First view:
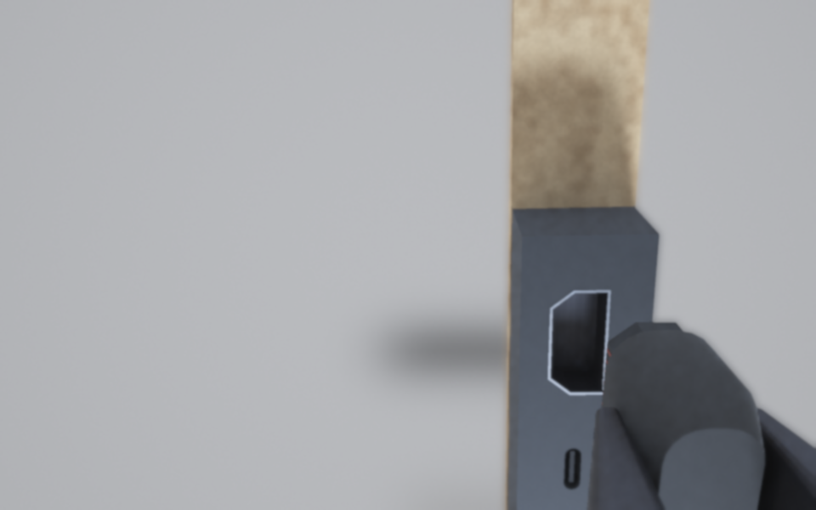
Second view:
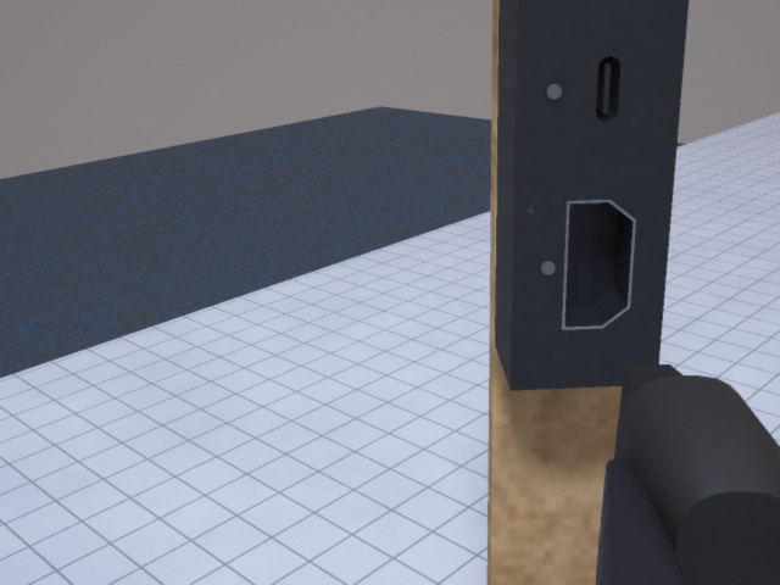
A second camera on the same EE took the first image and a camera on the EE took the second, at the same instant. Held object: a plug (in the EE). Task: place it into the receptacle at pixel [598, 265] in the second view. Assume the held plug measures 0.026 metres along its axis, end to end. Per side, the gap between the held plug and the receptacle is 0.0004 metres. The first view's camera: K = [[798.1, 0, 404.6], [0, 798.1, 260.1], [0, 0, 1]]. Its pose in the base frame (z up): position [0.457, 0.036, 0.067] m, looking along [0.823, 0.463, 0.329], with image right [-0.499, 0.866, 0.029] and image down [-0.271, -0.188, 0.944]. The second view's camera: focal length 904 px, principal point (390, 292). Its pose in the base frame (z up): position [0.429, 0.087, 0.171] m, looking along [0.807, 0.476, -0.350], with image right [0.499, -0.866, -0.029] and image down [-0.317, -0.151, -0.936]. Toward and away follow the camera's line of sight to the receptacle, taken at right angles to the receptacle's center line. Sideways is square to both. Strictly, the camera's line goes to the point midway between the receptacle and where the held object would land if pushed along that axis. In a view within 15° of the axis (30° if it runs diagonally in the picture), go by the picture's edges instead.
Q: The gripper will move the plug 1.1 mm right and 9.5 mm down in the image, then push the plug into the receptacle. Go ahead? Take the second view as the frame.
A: No. That move goes the wrong way. Tilt the plug's back end 2.4 degrees right, pivoting on its leading end. Shift the plug 1.1 mm right and 9.5 mm up in the image. Then guide it straight in.
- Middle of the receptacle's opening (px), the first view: (578, 343)
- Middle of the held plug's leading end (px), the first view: (635, 385)
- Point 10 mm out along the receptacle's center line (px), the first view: (588, 370)
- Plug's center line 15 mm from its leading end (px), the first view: (672, 448)
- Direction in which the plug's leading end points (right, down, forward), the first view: [-0.01, -0.33, 0.94]
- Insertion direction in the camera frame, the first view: [0.03, -0.33, 0.94]
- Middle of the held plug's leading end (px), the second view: (653, 435)
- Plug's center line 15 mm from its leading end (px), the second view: (692, 510)
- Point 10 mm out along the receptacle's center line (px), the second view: (616, 289)
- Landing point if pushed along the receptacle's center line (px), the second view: (586, 326)
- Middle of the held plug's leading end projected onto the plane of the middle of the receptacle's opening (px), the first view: (588, 292)
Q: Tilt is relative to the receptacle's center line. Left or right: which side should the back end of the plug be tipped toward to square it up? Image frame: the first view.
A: Left
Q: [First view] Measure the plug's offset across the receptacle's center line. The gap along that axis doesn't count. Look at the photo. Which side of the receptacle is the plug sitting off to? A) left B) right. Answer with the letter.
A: B
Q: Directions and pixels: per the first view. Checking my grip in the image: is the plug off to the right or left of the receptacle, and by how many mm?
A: Right, 5.1 mm
